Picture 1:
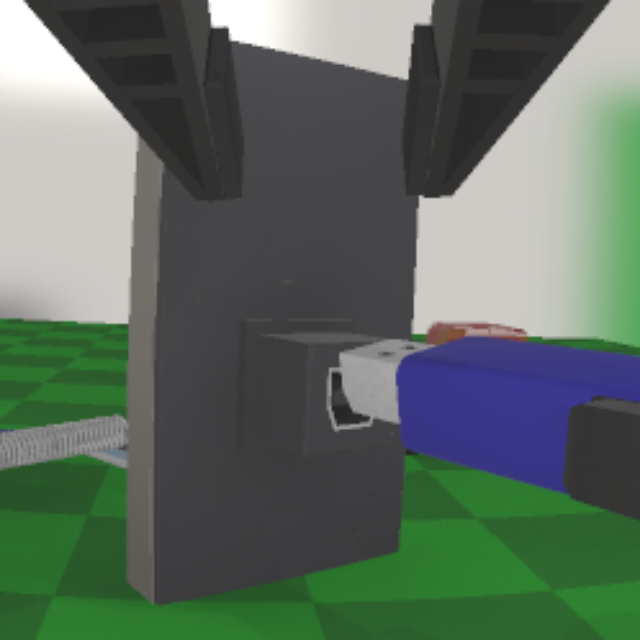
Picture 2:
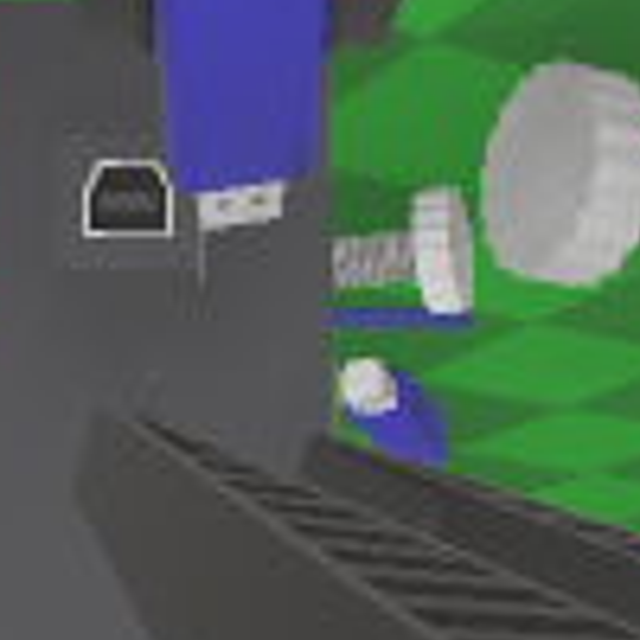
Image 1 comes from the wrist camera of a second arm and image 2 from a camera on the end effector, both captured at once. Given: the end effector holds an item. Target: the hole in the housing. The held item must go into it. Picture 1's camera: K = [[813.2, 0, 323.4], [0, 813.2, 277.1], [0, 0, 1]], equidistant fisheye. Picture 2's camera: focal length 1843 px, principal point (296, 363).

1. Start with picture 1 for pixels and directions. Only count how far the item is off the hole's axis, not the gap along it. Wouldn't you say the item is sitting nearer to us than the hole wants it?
Yes
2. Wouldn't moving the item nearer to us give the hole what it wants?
No
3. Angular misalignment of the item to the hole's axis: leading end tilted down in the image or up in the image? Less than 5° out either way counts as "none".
none
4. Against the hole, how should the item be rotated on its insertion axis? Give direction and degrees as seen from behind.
Clockwise 10°
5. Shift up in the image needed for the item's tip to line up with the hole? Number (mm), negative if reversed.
-3
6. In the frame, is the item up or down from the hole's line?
It's up from the line in the frame.
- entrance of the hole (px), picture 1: (354, 397)
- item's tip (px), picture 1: (367, 375)
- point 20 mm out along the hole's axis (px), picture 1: (456, 422)
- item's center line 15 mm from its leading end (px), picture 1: (460, 395)
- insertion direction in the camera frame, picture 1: [-0.61, -0.04, 0.79]
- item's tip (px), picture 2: (235, 191)
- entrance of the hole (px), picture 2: (128, 199)
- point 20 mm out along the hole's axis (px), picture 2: (117, 119)
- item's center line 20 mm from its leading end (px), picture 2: (236, 102)
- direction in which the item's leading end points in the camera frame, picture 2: [-0.04, 0.31, 0.95]
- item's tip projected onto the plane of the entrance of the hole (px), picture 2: (235, 251)
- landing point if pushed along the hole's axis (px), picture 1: (287, 358)
